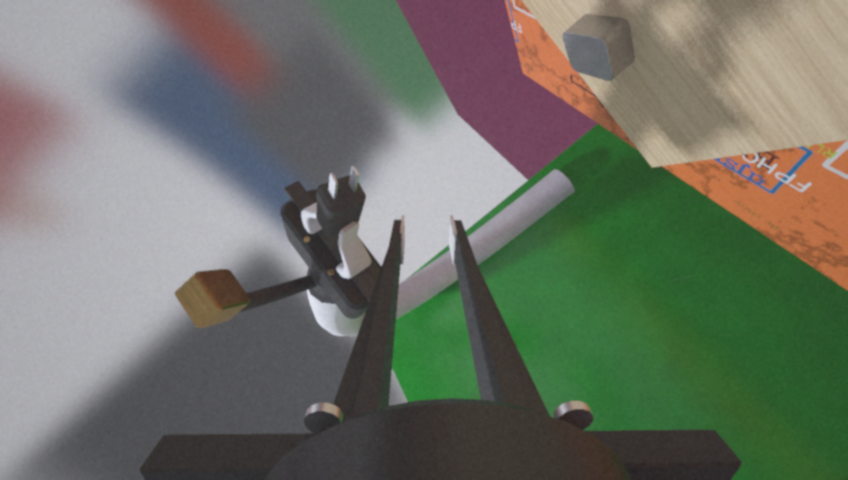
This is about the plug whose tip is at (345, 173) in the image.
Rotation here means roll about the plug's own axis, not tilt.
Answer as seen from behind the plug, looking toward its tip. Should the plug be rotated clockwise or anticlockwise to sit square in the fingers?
Clockwise

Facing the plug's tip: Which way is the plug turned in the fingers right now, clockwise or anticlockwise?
Clockwise
